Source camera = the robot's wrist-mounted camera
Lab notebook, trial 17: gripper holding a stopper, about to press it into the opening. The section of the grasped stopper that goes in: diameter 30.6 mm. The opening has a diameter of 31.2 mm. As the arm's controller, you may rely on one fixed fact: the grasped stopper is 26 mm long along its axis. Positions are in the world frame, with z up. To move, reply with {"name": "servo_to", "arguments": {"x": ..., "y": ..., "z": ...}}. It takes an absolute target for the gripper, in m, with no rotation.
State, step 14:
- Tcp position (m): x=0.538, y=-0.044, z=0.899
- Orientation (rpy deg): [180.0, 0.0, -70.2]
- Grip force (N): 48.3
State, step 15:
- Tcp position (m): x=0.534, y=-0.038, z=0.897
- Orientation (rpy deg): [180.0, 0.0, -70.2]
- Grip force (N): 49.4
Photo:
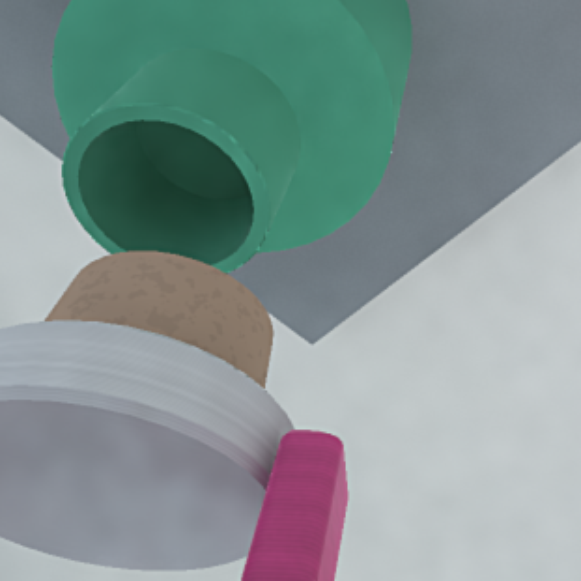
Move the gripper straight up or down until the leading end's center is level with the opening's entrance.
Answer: {"name": "servo_to", "arguments": {"x": 0.534, "y": -0.038, "z": 0.866}}

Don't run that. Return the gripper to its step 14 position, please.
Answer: {"name": "servo_to", "arguments": {"x": 0.538, "y": -0.044, "z": 0.899}}
